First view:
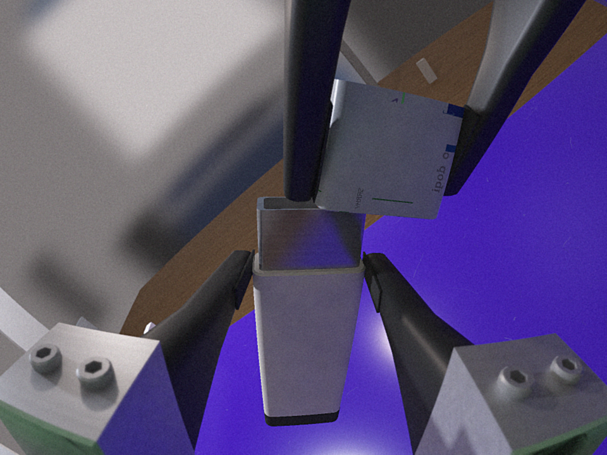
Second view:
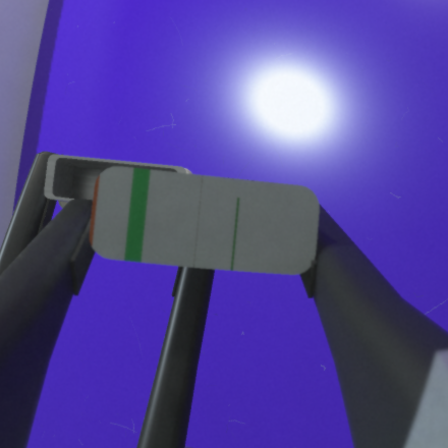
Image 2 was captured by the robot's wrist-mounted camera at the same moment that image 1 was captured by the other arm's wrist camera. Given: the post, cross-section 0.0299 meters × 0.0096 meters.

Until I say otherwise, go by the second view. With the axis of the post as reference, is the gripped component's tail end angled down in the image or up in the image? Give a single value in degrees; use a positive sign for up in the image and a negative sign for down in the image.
-1

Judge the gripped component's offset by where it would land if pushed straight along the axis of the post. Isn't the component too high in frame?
No

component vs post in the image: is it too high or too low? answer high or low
low

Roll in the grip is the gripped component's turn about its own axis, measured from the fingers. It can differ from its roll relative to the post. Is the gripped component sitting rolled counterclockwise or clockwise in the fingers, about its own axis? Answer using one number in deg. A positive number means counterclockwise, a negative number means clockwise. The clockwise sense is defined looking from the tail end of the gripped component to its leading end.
-5

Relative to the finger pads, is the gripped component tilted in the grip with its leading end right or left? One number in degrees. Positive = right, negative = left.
-6
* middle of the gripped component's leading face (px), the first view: x=375, y=205
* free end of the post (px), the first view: x=311, y=202
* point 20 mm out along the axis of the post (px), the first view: x=314, y=130
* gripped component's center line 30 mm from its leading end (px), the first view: x=398, y=92
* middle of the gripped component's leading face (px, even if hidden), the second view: x=188, y=221
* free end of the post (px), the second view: x=114, y=182
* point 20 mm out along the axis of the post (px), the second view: x=97, y=172
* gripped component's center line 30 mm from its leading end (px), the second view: x=207, y=222
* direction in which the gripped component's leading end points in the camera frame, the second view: [-0.08, 0.11, 0.99]
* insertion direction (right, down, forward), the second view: [0.01, 0.12, 0.99]
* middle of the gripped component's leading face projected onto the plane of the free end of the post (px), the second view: x=188, y=222
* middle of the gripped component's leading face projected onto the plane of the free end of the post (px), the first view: x=374, y=211
